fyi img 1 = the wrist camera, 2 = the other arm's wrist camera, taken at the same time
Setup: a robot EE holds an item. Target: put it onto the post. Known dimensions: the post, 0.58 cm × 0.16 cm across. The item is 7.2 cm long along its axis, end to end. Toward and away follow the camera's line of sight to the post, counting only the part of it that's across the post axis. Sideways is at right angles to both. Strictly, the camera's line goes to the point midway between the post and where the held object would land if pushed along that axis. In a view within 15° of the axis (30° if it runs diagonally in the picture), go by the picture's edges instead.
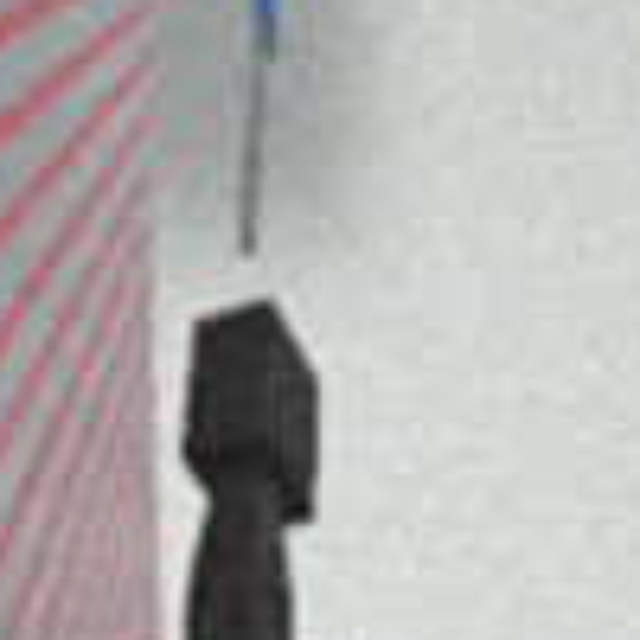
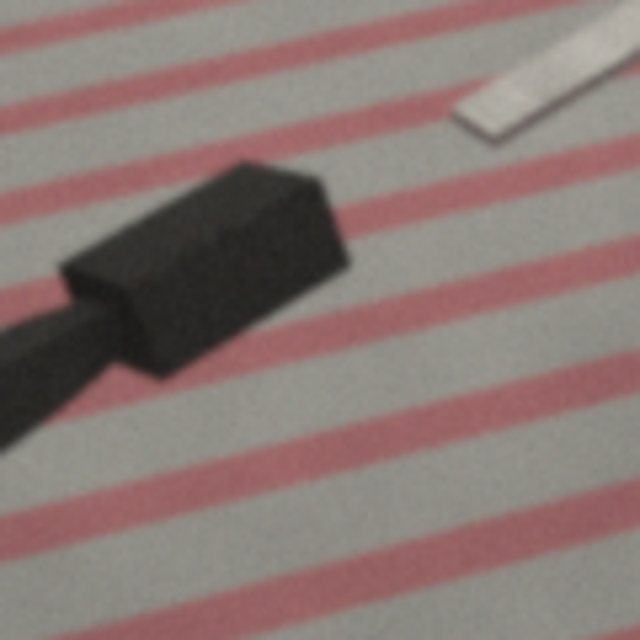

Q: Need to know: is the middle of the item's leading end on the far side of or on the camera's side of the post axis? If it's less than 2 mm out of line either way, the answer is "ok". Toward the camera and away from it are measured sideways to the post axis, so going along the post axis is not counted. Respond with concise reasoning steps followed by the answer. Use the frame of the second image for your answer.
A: The second image: leading end at (298, 211), post at (472, 128)
The first image: leading end at (257, 351), post at (247, 235)
Let g be the gap along the axis, d the offset away from the second image's camera, and s the offset downward in the second image
s ≈ -1.5 mm
In the second image it looks 16.2 mm out along the axis: 0.87 g + 0.49 d = 16.2
In the first image it looks 11.5 mm out along the axis: 0.61 g - 0.52 d + 0.6 s = 11.5
Solving: g = 19.3 mm, d = -1.2 mm
Answer: ok
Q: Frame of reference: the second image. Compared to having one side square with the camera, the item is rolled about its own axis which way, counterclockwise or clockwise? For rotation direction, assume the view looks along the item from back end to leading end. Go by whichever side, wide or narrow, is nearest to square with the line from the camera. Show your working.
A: Across its leading end, its midline runs from (281, 165) to (314, 256)
Square to the camera, that would run from (272, 166) to (323, 256)
So it's rolled about 22° clockwise
Answer: clockwise
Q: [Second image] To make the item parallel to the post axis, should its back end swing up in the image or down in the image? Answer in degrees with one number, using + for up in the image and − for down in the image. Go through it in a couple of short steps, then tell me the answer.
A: Leading end at (298, 211)
20 mm back along its center line: (100, 327)
If it were straight, that would be at (100, 327)
The difference has a component of 0.4 px up in the image
At about 12.55 px/mm, that's 0.4 / 12.55 = 0.0 mm
Its back end leans asin(0.0 / 20) = 0° that way
Answer: 0
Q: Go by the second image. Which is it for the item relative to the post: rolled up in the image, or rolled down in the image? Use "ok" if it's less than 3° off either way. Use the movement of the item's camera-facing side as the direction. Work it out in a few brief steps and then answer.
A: Across its leading end, its midline runs from (281, 165) to (314, 256)
Matched to the post, that would run from (292, 171) to (303, 250)
So it's rolled about 23° up in the image
Answer: up
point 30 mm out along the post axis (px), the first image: (232, 425)
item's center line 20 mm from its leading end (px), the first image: (248, 494)
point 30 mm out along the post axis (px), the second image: (199, 290)
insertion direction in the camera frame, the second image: [0.76, -0.40, 0.51]
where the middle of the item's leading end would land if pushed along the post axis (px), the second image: (470, 110)
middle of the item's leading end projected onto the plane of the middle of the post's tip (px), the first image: (265, 234)
